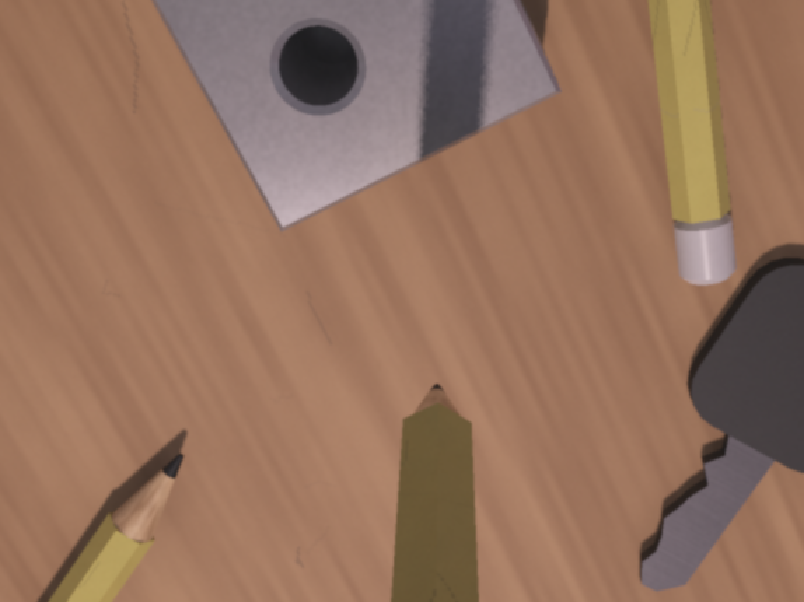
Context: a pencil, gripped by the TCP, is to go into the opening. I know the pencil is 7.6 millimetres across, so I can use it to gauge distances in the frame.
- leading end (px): (436, 387)
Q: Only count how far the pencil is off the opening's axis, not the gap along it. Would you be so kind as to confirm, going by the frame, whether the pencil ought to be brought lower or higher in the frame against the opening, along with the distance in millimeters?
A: Higher, 29.3 mm
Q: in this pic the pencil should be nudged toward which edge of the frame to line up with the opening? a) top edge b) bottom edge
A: a
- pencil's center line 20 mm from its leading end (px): (435, 466)
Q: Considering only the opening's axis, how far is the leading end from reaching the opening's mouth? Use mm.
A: Unclear from nearly end-on: about 13 to 31 mm. A look from the side would help.
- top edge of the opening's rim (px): (316, 26)
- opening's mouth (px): (317, 67)
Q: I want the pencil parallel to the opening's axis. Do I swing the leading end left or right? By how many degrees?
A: 1 deg left
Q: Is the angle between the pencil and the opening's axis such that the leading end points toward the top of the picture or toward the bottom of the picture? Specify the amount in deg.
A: 0 deg
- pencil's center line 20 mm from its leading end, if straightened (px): (437, 466)
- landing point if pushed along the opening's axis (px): (436, 323)
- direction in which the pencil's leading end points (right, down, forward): [0.01, -0.39, 0.92]
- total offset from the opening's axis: 32.0 mm
